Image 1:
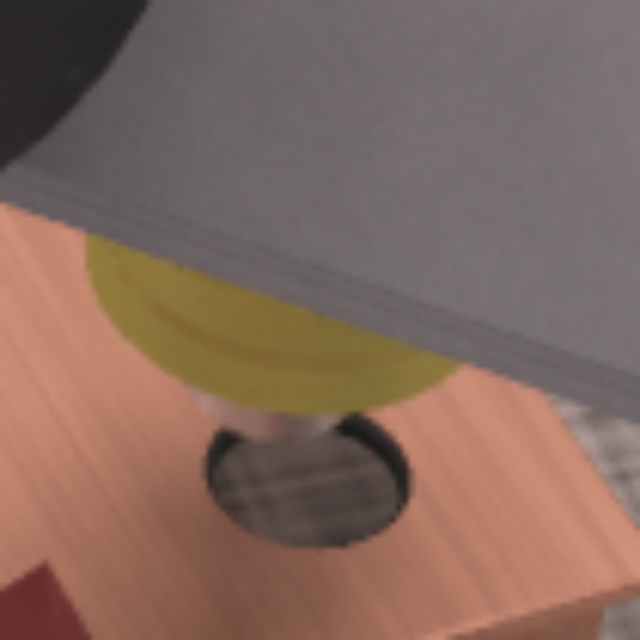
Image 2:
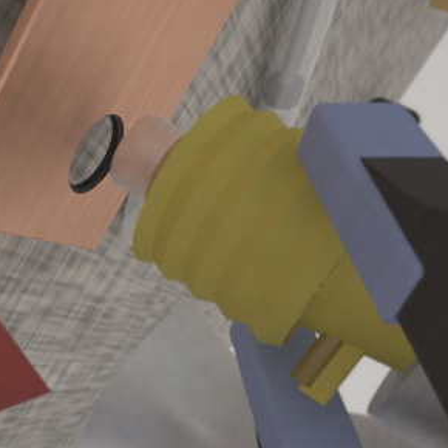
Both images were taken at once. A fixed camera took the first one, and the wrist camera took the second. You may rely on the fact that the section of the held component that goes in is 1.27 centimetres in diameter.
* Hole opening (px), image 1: x=308, y=473
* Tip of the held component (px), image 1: x=269, y=379
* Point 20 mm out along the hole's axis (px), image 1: x=336, y=263
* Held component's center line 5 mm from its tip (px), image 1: x=279, y=328
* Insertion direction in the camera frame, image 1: [-0.10, 0.78, 0.62]
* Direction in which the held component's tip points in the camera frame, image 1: [-0.14, 0.77, 0.63]
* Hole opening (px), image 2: x=97, y=155
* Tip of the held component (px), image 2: x=133, y=149
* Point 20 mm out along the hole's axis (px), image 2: x=195, y=210
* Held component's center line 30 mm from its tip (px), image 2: x=301, y=247
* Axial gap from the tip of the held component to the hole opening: 0.6 cm
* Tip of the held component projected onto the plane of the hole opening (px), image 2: x=102, y=133
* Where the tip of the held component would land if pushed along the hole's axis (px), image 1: x=261, y=446
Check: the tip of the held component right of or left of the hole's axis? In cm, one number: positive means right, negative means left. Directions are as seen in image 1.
-0.4
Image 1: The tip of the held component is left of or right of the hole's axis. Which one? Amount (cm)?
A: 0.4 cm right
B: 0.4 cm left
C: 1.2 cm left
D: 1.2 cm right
B
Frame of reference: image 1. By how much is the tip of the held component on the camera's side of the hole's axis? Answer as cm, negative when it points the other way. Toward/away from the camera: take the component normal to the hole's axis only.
-0.2
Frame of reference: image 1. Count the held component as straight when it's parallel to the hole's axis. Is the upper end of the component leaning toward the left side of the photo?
No
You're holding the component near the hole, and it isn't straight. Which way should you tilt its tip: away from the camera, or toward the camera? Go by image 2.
away
